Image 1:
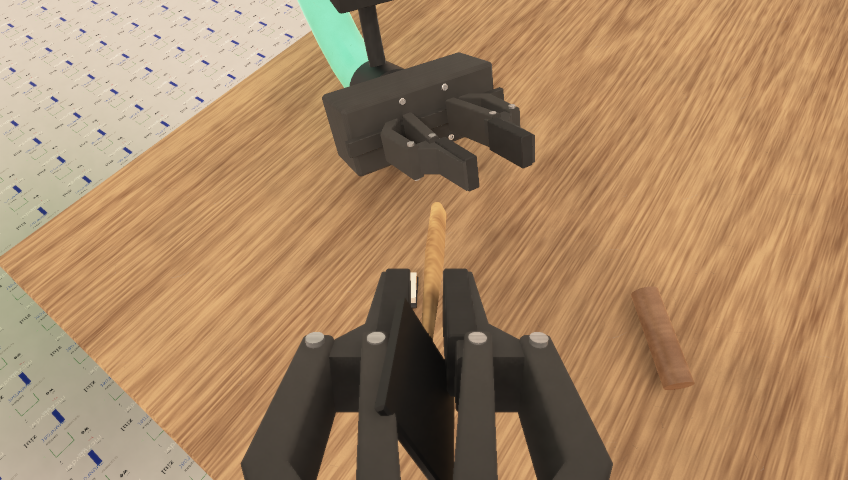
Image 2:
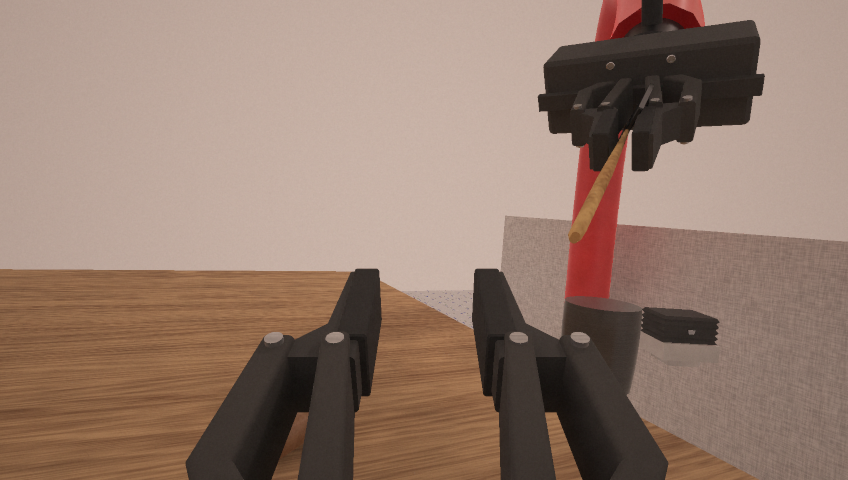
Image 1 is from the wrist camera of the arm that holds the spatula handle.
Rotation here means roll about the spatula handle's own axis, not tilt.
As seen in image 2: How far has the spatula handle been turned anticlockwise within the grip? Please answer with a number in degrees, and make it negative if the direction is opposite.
-28
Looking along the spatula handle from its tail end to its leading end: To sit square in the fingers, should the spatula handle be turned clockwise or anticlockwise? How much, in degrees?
28° clockwise
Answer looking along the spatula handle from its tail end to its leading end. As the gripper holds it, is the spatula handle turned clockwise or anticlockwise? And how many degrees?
28° anticlockwise
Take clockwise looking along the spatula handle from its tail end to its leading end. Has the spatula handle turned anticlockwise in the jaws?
yes
